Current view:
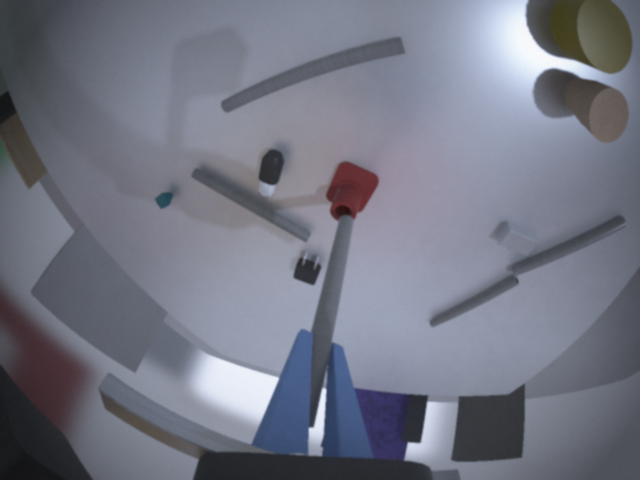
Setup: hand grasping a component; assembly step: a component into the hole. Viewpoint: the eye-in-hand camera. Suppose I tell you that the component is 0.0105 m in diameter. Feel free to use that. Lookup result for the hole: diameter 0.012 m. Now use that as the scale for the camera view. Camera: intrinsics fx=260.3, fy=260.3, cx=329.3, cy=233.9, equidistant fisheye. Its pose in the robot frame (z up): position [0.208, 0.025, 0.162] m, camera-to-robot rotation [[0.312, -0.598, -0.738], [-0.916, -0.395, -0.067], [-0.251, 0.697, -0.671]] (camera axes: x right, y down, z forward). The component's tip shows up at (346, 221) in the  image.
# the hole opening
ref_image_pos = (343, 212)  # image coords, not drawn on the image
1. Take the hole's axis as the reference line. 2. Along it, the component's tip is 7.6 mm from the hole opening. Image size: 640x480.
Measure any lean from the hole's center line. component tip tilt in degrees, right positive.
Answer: -3
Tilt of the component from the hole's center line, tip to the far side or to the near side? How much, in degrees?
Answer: Far side, 6°
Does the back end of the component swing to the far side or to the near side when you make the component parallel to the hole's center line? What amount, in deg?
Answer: Far side, 6°
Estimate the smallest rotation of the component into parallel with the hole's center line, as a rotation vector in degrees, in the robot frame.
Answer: [-2, -7, 0]
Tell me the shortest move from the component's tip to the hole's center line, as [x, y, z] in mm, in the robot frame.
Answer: [-0.7, 4.0, 0.0]
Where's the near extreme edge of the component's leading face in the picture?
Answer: (348, 215)
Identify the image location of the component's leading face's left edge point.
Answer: (338, 219)
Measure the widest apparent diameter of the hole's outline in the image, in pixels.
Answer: 17 px
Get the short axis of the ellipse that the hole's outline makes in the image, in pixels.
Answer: 13 px
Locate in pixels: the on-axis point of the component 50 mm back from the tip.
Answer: (334, 277)
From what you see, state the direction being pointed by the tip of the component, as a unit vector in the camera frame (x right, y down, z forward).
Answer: [0.17, -0.64, 0.75]
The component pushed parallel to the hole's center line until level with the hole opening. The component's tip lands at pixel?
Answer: (348, 214)
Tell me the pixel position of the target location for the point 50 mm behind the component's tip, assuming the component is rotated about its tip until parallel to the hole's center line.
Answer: (327, 281)
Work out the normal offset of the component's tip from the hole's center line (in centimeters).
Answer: 0.40 cm
